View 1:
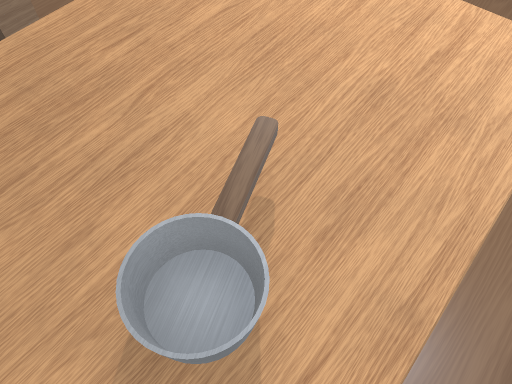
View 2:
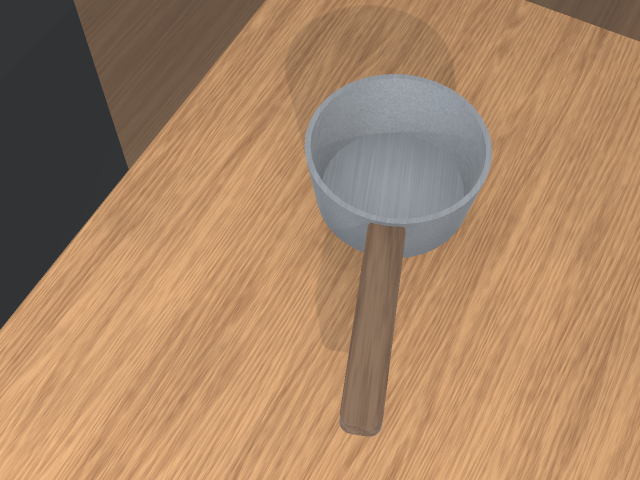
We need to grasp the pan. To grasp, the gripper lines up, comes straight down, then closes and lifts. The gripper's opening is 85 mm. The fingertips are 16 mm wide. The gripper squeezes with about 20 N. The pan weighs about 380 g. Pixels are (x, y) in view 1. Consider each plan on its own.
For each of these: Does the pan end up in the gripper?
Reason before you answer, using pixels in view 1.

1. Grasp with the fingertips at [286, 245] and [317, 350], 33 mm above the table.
Way in: clear.
Between the pads: nothing. They close 14 mm to the side of it.
Answer: No.

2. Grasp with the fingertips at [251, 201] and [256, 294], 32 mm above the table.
Way in: a finger hits the pan at [267, 286].
Answer: No.
